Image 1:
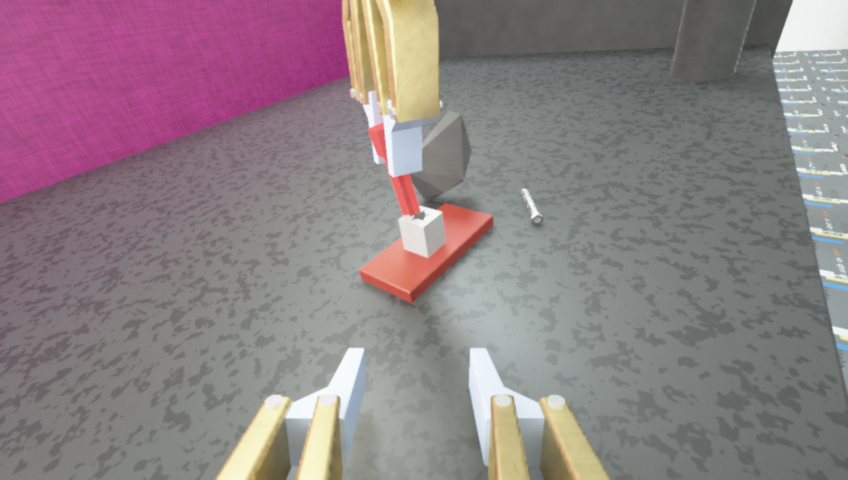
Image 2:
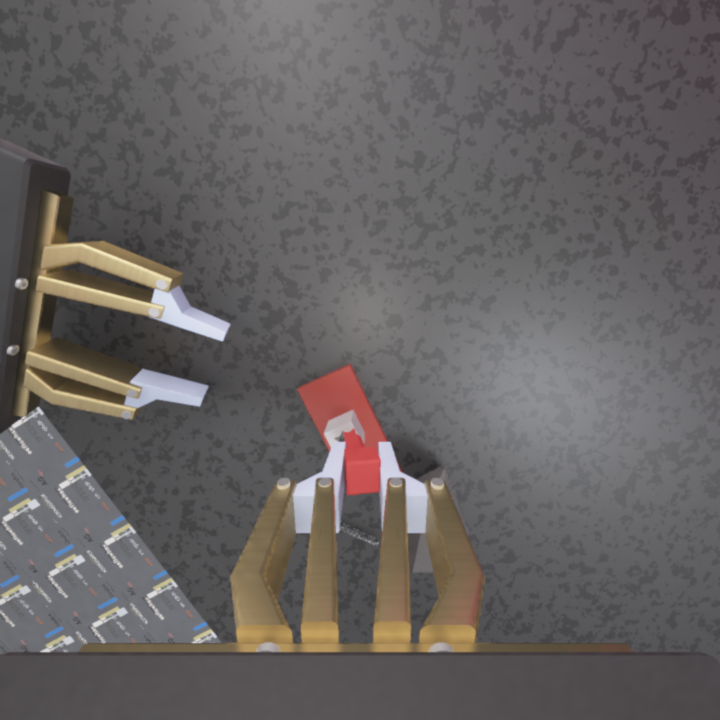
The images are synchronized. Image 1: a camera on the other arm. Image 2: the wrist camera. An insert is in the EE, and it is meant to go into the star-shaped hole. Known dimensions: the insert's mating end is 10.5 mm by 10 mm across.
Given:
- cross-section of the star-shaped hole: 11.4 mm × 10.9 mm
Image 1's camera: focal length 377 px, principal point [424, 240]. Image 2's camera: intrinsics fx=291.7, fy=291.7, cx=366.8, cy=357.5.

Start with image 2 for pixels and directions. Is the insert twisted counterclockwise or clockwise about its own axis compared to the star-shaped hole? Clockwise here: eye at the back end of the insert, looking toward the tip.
Clockwise
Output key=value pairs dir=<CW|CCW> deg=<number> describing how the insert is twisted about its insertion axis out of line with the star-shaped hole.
dir=CW deg=25
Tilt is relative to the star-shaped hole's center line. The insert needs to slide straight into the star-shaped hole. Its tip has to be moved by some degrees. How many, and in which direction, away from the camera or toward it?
6 degrees, toward the camera.
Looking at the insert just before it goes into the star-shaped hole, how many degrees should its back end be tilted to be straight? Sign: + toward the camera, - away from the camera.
-6°
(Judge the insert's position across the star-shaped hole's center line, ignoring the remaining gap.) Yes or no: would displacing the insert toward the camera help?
No
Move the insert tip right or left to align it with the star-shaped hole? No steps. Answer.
Left
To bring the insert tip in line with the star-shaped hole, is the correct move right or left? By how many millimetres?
Left, 3.7 mm
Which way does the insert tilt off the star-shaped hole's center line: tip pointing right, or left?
Left
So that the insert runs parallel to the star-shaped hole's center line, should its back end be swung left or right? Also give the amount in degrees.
Left, 9°
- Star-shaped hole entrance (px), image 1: [420, 215]
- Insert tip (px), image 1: [412, 212]
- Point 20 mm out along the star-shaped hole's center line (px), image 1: [414, 182]
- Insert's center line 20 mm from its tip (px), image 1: [401, 178]
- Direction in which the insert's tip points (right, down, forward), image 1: [0.27, 0.86, 0.44]
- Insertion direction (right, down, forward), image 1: [0.14, 0.82, 0.56]
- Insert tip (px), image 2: [351, 436]
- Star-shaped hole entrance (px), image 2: [344, 440]
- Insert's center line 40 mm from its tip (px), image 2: [361, 468]
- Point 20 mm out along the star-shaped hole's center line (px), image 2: [340, 457]
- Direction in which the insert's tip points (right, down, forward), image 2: [-0.16, -0.08, 0.98]
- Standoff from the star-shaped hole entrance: 1.1 mm
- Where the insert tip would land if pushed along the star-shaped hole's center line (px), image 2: [351, 435]
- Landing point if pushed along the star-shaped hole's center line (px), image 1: [413, 214]
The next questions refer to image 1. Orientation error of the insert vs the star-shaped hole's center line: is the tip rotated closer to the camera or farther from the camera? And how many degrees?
Closer, 7°
